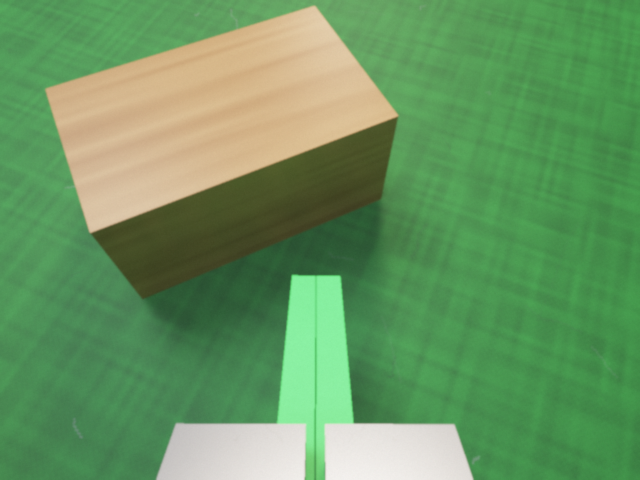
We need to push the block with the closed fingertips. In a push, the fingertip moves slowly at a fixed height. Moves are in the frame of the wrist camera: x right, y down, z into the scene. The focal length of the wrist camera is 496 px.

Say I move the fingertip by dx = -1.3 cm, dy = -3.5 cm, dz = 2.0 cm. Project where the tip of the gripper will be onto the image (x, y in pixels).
(265, 166)

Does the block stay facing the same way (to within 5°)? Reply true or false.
false

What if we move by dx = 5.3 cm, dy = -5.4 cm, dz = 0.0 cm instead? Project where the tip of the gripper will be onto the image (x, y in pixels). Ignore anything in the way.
(559, 66)
